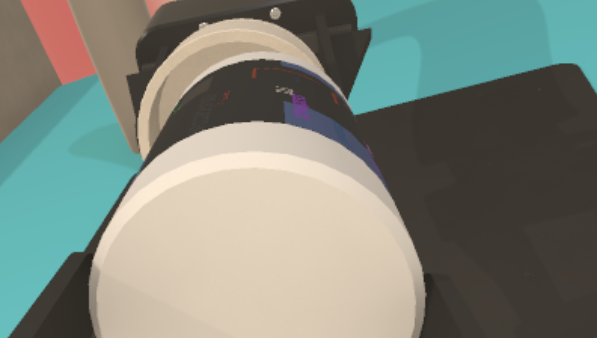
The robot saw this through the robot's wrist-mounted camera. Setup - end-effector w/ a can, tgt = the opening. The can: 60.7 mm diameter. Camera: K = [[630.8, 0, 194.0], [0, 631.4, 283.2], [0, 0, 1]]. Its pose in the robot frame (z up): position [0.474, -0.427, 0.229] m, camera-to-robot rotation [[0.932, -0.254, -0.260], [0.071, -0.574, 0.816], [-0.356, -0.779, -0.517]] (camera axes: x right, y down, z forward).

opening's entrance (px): (236, 136)
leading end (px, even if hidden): (260, 149)
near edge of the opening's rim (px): (248, 42)
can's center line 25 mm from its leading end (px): (258, 175)
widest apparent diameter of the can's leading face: 178 px
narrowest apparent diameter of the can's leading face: 172 px
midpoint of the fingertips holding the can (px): (253, 287)
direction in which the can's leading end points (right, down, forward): [0.11, -0.48, 0.87]
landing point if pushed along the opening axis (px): (261, 136)
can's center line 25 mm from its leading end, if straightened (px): (258, 175)
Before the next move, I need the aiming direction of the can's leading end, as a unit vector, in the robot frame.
[-0.01, 0.99, -0.11]
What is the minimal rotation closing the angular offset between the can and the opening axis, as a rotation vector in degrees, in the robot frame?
[0, 0, 0]
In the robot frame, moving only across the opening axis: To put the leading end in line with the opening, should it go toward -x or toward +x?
-x
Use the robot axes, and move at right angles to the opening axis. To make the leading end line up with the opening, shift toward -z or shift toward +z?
+z
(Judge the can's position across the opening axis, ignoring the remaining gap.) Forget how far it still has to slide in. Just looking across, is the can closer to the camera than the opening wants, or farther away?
closer
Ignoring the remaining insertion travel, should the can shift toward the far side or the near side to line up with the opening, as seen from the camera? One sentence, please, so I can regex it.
It should shift toward the far side.
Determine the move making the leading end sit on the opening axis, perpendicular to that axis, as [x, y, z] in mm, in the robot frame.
[-8.0, 0.3, 2.6]
